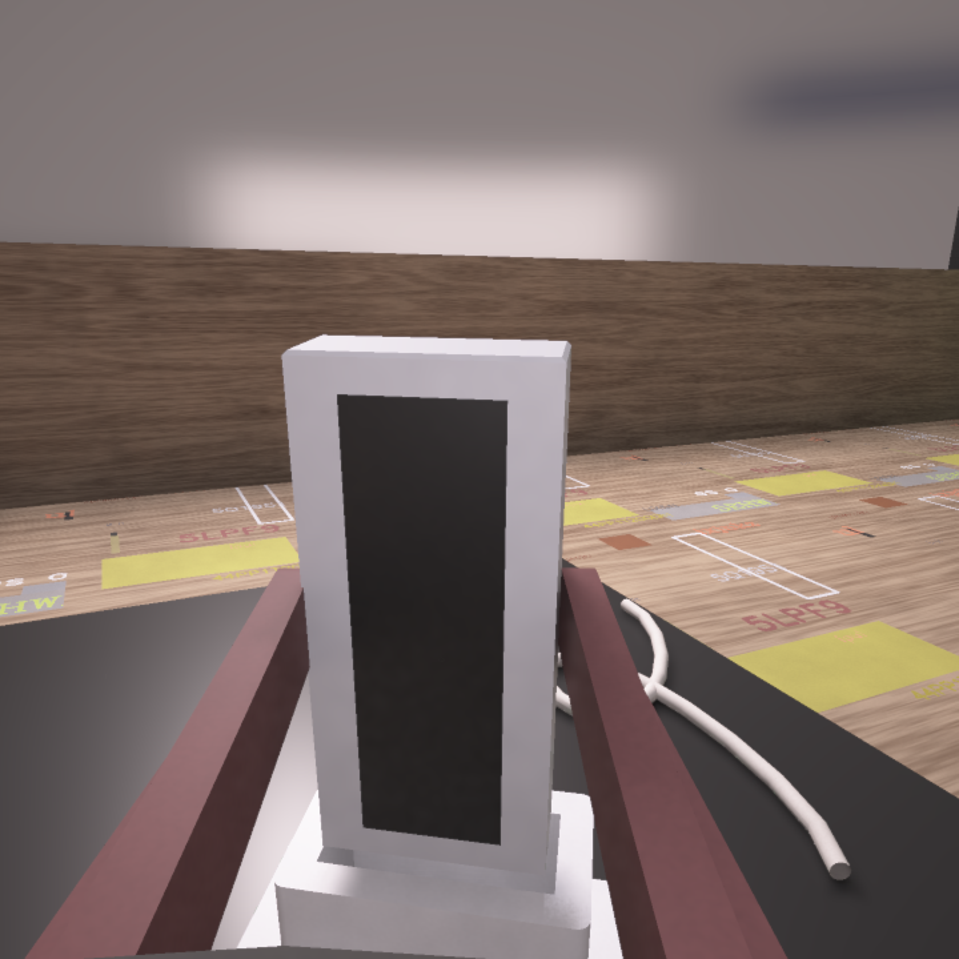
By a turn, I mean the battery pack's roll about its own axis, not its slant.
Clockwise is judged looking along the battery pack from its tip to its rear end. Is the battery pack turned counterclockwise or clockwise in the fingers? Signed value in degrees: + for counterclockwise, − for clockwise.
10
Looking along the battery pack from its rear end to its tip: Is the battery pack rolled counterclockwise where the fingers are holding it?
No
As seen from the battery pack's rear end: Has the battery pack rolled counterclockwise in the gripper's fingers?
No
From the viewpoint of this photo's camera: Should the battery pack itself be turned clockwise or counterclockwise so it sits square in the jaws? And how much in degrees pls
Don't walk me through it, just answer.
10 degrees counterclockwise
